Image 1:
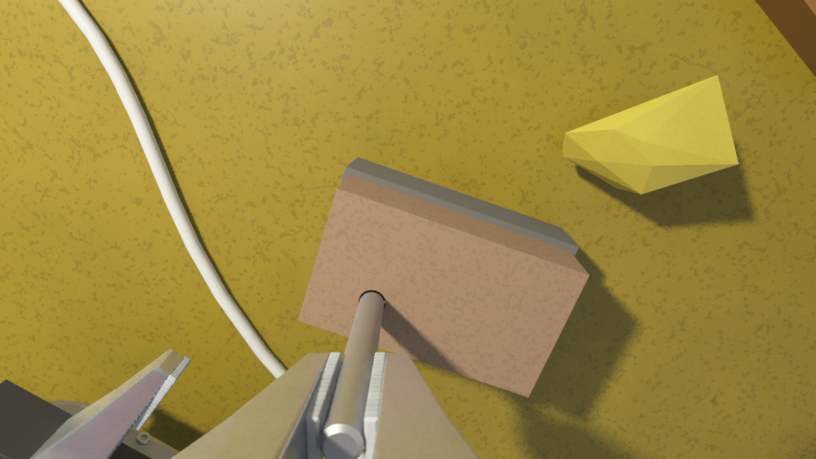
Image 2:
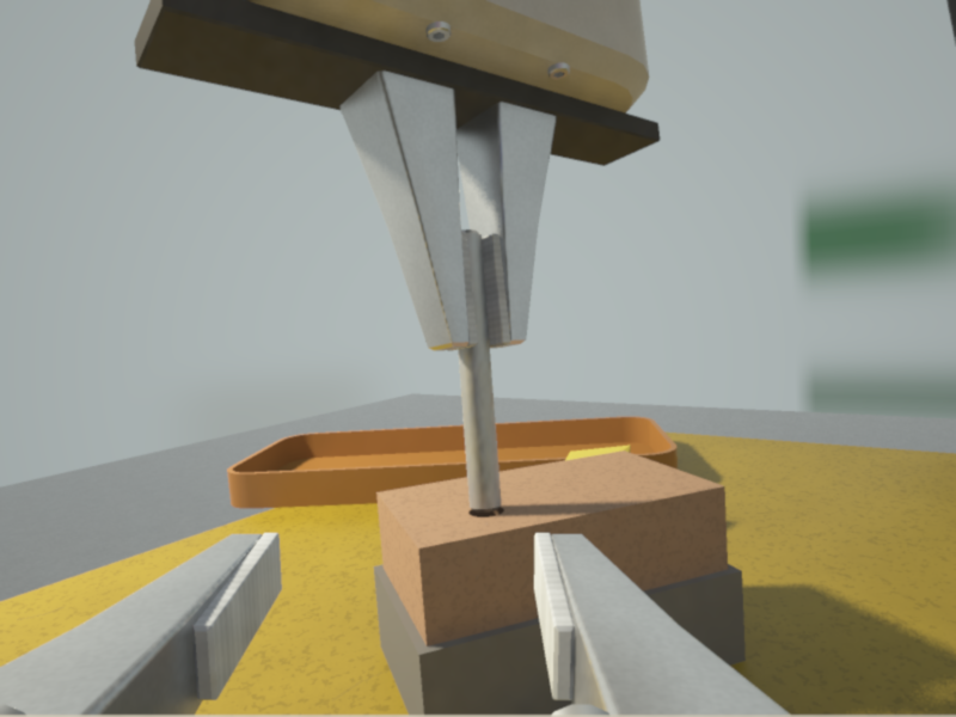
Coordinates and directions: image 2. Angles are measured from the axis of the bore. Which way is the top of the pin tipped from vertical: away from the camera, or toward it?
away
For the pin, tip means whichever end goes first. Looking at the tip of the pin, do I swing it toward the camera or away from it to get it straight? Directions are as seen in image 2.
Away
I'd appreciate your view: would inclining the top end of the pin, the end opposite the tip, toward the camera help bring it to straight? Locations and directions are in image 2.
Yes
